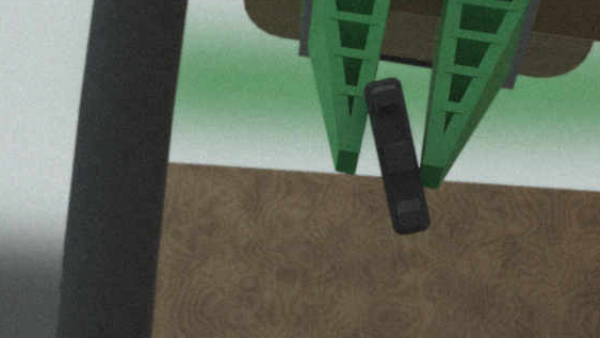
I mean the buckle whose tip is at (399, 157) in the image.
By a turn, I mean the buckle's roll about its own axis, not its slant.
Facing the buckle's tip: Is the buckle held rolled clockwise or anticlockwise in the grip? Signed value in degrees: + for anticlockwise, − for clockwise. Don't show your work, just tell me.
23

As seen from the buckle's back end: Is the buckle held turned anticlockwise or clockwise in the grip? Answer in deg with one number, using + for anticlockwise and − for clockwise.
-23
